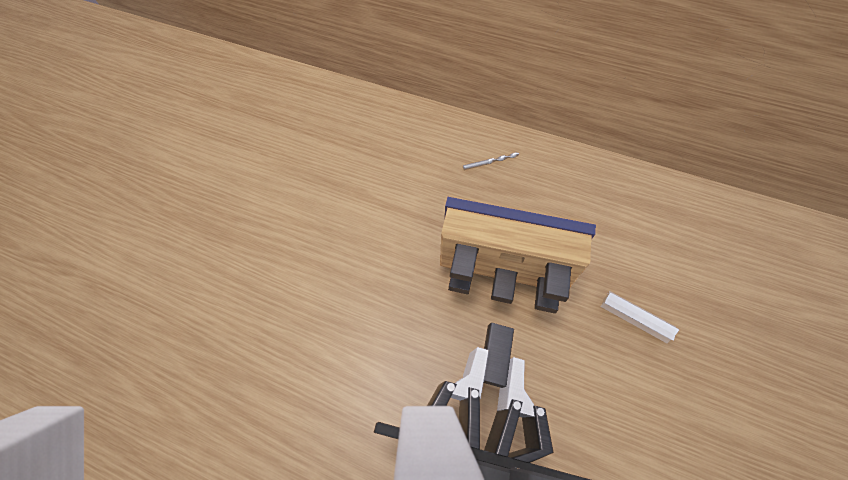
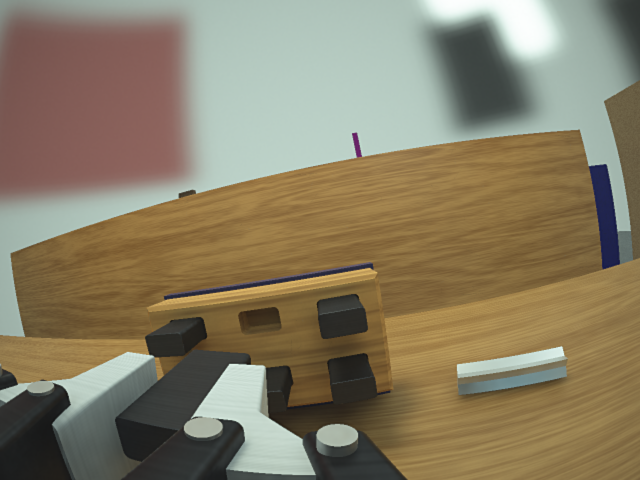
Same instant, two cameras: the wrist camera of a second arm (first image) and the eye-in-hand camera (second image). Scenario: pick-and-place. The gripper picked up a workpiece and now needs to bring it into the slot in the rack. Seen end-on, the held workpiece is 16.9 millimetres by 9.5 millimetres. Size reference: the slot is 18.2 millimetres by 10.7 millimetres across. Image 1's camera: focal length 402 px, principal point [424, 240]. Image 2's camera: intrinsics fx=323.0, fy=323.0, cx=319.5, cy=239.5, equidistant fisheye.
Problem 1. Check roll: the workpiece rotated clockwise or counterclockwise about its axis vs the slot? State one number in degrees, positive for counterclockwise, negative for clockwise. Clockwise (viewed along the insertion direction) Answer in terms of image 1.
-10

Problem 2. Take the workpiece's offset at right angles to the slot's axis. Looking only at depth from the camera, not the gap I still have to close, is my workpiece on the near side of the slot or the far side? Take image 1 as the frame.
It's on the near side.
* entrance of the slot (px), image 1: [512, 257]
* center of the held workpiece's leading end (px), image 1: [500, 327]
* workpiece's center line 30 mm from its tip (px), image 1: [494, 370]
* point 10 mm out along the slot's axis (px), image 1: [510, 269]
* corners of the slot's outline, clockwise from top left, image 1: [501, 252], [525, 257], [522, 263], [498, 258]
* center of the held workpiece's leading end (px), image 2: [221, 367]
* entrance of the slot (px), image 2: [259, 321]
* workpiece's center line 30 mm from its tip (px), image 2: [178, 423]
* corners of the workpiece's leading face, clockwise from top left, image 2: [191, 348], [250, 353], [252, 385], [194, 380]
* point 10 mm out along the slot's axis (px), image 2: [255, 327]
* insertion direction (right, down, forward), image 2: [0.00, 0.00, 1.00]
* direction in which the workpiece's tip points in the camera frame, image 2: [0.00, 0.00, 1.00]
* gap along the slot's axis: 54.8 mm
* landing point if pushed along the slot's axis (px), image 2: [258, 319]
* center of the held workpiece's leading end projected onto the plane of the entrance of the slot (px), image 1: [511, 257]
